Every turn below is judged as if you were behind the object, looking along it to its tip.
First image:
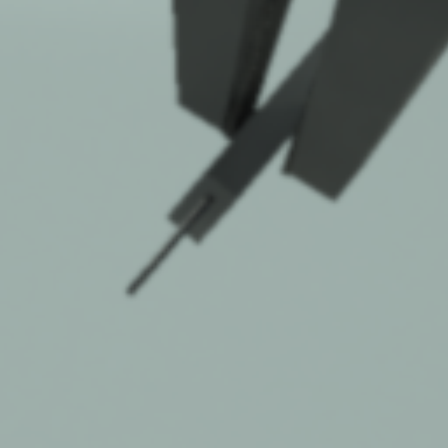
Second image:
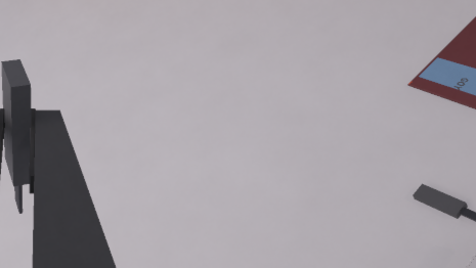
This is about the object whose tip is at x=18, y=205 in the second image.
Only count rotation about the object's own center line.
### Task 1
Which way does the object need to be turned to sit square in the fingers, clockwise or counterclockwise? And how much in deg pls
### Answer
Clockwise, 14°
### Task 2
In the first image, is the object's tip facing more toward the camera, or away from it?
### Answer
Toward
